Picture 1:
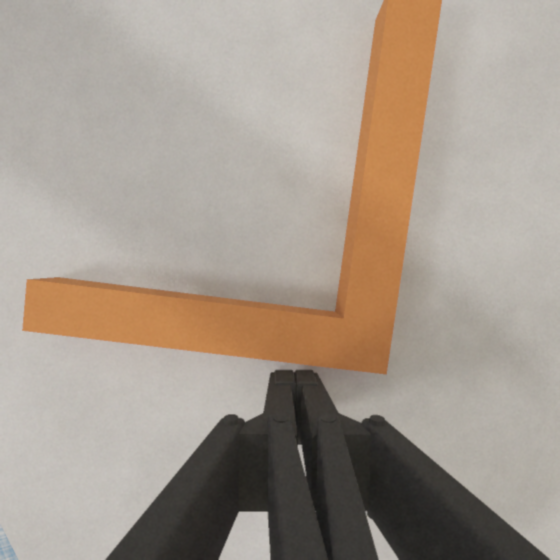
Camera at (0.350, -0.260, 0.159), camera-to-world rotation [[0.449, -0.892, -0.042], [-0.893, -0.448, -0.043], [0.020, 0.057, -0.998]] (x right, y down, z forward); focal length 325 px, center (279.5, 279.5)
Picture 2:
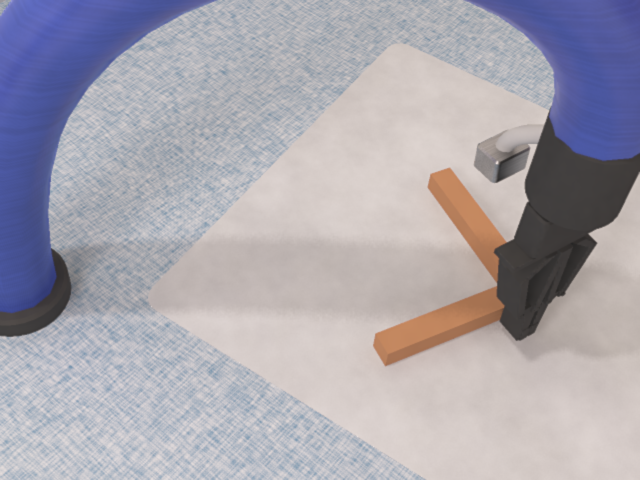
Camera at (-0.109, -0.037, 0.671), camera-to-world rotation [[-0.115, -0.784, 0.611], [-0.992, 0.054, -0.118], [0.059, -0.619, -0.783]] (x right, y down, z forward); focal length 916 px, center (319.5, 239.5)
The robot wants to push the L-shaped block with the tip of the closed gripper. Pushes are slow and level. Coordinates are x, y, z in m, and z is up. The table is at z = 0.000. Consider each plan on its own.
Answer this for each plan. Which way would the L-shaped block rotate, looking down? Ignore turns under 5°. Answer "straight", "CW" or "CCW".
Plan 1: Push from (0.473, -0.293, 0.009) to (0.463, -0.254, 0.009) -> CCW
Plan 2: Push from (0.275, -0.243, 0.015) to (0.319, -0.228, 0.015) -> CW
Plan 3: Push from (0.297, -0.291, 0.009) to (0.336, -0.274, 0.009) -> straight
